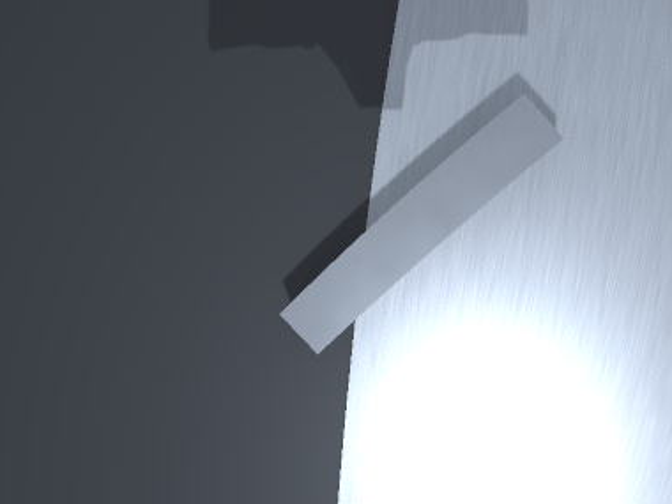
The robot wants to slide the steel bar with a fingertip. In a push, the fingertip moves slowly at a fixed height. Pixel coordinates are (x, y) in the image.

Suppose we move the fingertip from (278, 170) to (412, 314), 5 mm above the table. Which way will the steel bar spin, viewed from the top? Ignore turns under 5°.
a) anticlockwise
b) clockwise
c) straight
a
